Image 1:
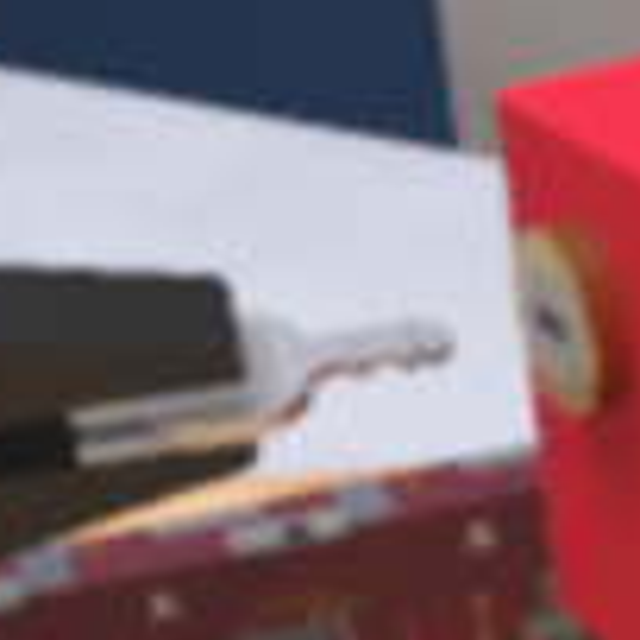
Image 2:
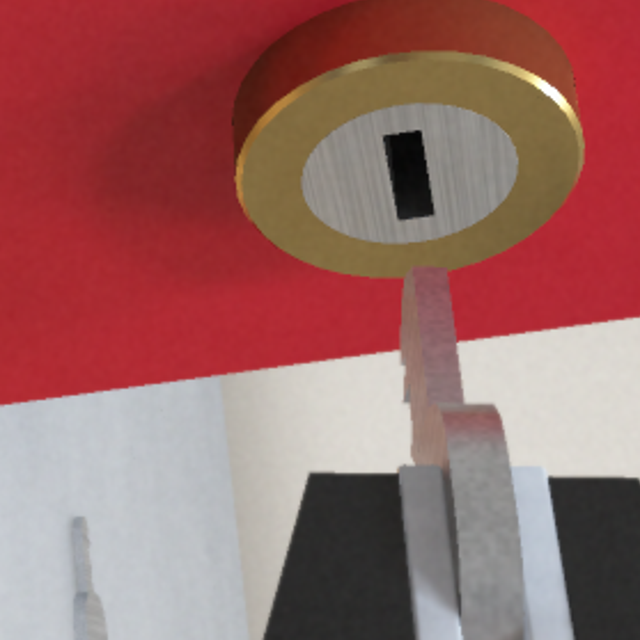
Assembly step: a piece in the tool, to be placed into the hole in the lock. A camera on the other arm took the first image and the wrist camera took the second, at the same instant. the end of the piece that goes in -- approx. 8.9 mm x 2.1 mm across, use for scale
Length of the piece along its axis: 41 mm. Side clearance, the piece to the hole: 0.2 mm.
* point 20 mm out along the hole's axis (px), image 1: (405, 365)
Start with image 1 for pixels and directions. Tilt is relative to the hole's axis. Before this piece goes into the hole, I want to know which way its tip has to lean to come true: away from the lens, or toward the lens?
Away from the lens
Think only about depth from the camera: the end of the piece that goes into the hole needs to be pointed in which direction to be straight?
Away from the camera
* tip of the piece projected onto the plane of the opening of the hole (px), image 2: (403, 147)
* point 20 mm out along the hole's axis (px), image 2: (434, 415)
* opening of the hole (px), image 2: (409, 176)
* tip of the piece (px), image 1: (452, 341)
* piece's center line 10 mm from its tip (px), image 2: (431, 393)
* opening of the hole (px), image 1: (550, 324)
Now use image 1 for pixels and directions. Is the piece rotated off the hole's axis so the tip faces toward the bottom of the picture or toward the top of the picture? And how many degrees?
7° down
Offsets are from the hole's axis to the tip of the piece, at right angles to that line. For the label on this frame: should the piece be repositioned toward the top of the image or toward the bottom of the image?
Bottom
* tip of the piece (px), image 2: (419, 292)
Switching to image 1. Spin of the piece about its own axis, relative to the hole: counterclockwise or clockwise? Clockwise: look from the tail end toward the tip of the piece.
clockwise
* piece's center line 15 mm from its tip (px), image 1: (334, 360)
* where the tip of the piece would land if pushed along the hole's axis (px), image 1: (540, 317)
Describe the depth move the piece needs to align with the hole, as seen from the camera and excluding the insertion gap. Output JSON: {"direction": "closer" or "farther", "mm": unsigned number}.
{"direction": "closer", "mm": 2.8}
